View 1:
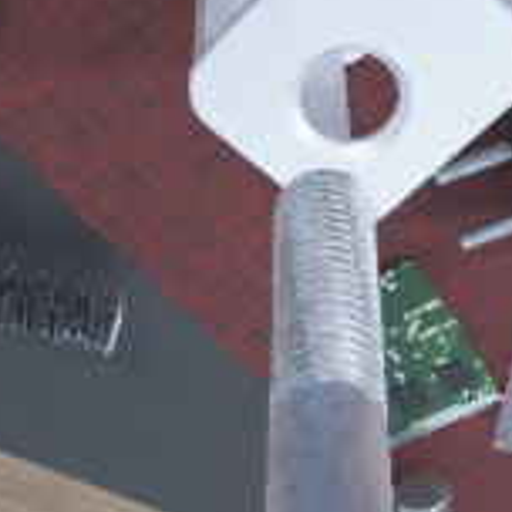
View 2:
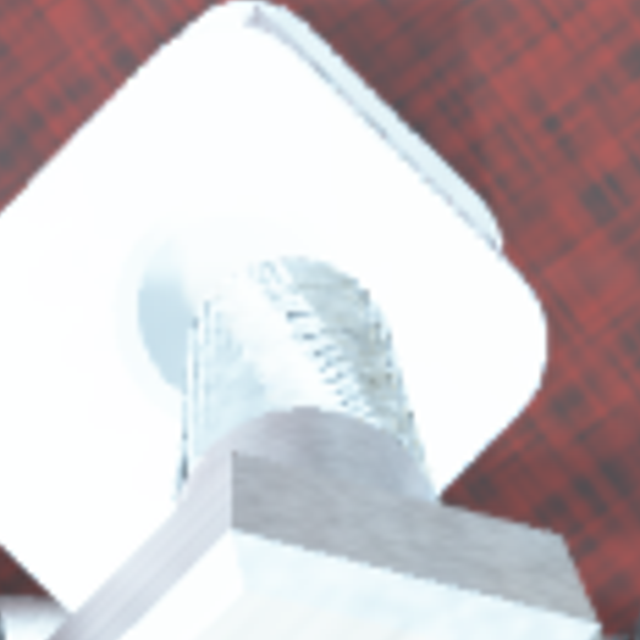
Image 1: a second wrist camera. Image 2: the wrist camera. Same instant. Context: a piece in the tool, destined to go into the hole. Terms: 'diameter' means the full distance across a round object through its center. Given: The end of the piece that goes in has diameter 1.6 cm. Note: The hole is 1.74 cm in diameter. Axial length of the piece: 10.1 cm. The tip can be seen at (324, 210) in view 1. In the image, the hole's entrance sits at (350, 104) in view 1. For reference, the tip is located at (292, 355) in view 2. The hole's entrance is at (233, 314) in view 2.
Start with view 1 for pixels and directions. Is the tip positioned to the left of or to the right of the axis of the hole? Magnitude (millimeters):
left, 6 mm
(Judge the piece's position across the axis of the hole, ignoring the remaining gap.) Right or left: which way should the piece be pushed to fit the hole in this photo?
It should be pushed to the right.
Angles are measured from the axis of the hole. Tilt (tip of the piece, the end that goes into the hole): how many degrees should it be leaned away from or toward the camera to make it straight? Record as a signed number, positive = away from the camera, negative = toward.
-2°
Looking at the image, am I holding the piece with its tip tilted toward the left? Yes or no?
No
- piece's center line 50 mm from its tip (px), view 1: (328, 417)
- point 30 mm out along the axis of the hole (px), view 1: (360, 204)
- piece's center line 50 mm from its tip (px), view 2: (305, 535)
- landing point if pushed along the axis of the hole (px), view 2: (297, 298)
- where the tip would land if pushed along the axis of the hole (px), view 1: (317, 113)
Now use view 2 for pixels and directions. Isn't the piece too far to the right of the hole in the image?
Yes
